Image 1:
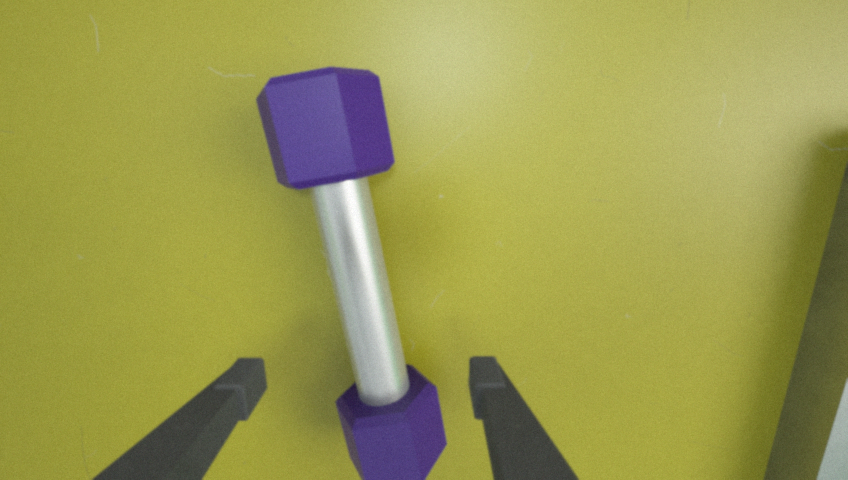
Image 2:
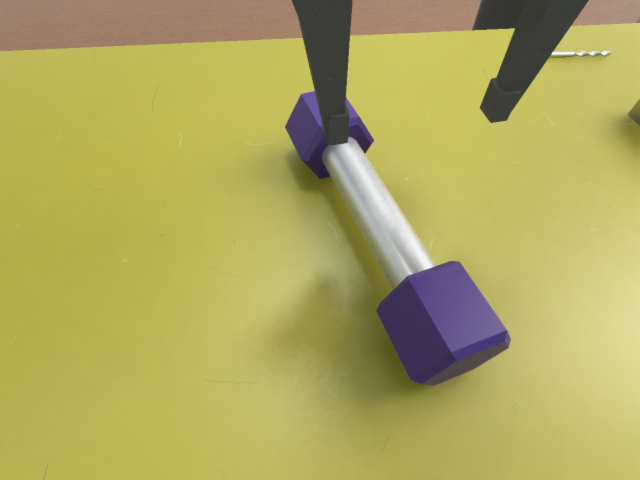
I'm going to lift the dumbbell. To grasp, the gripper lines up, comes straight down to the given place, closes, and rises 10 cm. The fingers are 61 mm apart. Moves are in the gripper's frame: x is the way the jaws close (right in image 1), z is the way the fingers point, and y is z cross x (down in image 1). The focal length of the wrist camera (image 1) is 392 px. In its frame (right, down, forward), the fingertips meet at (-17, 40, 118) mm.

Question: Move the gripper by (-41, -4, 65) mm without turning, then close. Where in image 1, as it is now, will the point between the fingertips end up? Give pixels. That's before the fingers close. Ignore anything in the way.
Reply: (298, 284)

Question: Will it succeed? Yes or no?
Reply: No

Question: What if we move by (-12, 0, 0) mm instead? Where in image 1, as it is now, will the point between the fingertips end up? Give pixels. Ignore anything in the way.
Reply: (328, 372)

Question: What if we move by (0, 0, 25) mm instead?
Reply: (377, 332)

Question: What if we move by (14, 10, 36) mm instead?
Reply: (416, 341)

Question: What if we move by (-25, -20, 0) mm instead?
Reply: (276, 310)

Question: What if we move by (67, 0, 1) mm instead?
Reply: (589, 369)
